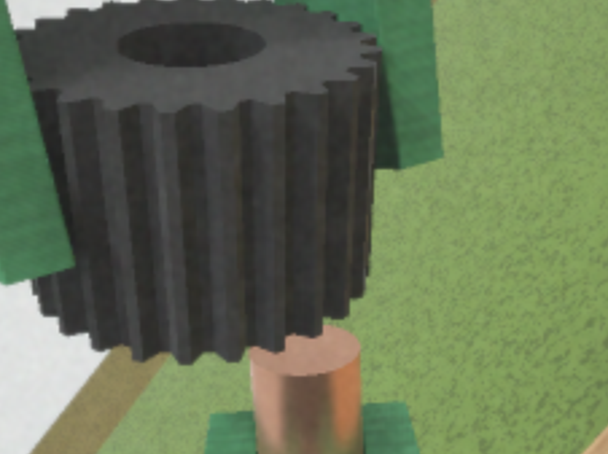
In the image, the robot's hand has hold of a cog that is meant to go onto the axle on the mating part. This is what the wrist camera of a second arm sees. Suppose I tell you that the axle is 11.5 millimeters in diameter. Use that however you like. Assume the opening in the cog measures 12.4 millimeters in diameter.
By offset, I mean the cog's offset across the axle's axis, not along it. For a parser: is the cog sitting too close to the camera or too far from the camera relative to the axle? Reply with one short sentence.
It is too close to the camera.
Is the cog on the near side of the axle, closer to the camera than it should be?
Yes
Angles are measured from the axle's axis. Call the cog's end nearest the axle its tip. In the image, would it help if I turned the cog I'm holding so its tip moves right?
Yes
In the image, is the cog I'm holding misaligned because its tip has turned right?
No
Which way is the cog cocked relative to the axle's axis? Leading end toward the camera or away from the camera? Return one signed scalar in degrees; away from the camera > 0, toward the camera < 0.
8
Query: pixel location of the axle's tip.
(304, 348)
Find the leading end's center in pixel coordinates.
(203, 267)
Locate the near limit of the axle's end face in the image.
(309, 375)
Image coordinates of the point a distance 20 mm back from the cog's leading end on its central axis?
(192, 62)
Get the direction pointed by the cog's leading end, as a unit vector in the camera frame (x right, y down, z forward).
[-0.02, 0.85, 0.53]
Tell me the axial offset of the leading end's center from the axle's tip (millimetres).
10.7 mm
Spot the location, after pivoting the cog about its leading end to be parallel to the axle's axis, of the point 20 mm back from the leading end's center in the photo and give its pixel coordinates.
(180, 54)
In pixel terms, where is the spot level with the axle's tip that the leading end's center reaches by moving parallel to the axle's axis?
(214, 365)
